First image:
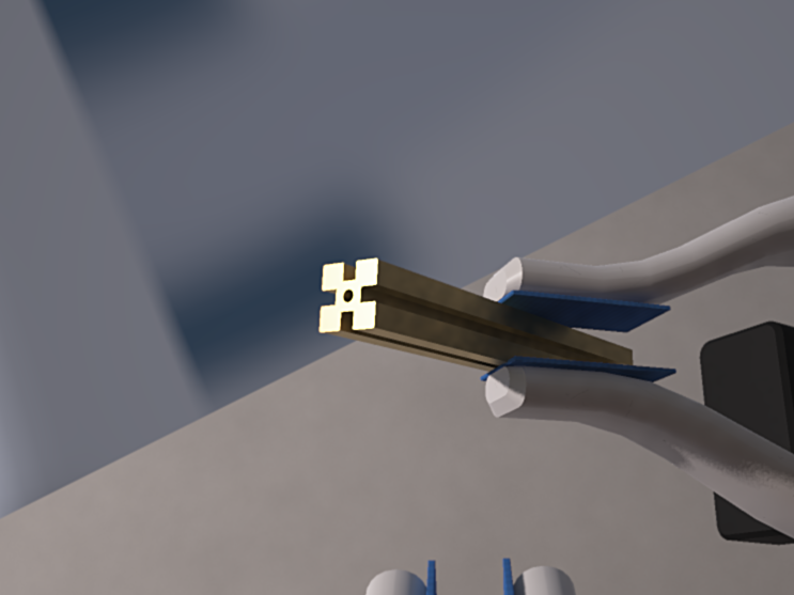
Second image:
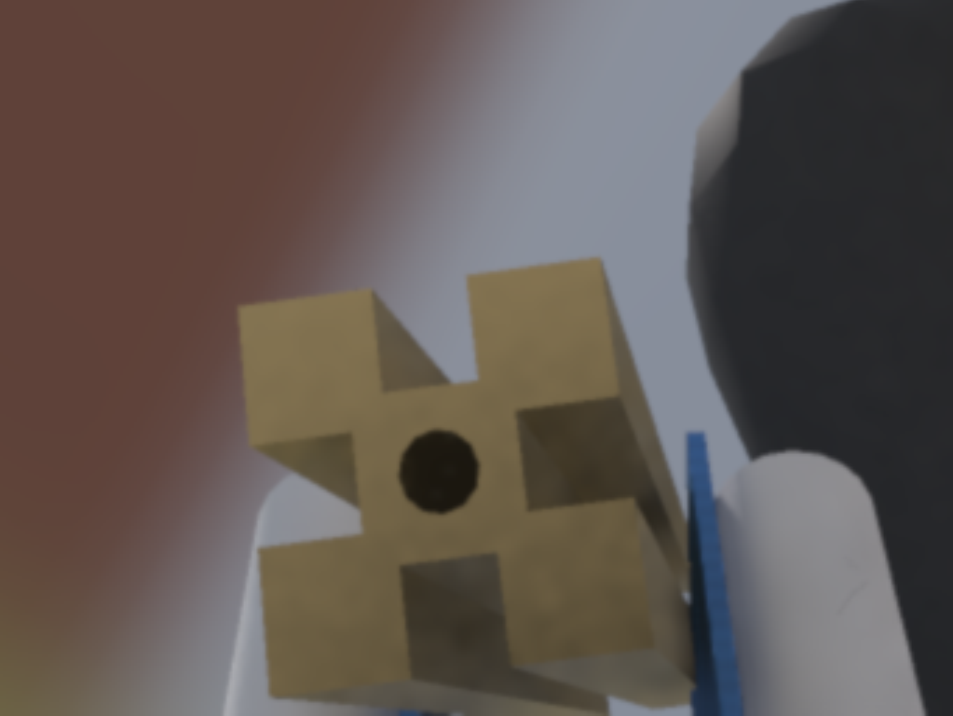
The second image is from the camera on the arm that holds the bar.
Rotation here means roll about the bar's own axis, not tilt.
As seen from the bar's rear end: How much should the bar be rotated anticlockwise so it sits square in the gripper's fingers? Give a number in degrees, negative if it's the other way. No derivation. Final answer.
-6
